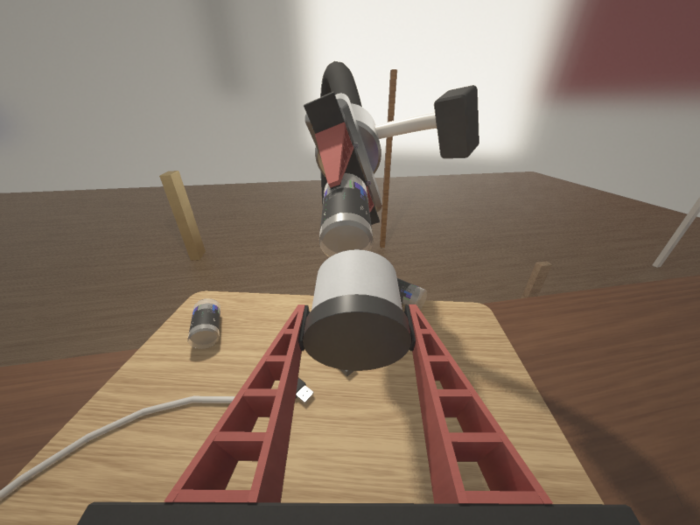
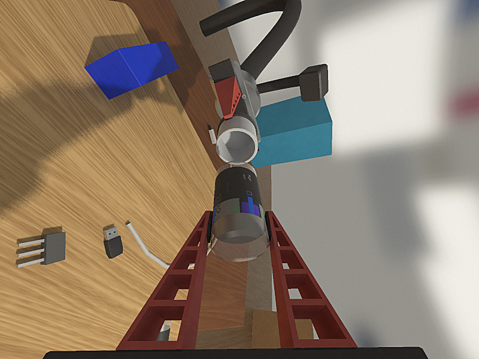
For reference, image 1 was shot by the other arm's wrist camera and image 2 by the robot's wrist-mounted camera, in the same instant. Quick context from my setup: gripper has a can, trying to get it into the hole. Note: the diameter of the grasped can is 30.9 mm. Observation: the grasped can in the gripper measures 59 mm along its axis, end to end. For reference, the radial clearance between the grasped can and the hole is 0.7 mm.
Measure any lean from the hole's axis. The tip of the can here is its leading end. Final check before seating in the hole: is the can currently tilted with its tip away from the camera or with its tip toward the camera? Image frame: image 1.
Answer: It is tilted with its tip 2.8° away from the camera.

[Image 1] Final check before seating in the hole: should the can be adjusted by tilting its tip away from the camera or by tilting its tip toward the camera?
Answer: It should be adjusted by tilting its tip 2.8° toward the camera.

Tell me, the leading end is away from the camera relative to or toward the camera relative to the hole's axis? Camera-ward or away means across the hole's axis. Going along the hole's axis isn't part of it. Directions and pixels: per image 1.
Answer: away

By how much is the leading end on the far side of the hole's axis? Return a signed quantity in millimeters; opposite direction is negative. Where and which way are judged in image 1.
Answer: 3

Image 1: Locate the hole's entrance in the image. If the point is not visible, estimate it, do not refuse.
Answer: [356, 280]

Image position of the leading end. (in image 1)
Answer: [346, 244]

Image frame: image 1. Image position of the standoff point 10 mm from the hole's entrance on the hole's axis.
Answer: [356, 265]

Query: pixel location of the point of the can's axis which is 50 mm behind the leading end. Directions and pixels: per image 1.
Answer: [345, 198]

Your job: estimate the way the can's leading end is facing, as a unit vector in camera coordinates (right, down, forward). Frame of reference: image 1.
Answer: [0.03, 0.69, -0.73]

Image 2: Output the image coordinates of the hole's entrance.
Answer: [236, 148]

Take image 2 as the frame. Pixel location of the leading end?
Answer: [236, 175]

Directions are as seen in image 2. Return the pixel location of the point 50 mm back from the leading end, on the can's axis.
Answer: [239, 233]

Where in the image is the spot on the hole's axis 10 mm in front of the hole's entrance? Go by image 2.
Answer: [236, 154]

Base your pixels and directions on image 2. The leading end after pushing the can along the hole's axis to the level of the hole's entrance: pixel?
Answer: [236, 154]

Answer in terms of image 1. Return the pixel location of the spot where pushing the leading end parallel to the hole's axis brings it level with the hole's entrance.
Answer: [344, 283]

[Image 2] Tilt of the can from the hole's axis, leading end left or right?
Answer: left

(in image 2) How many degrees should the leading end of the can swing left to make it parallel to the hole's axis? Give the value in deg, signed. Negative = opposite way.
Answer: -3.4
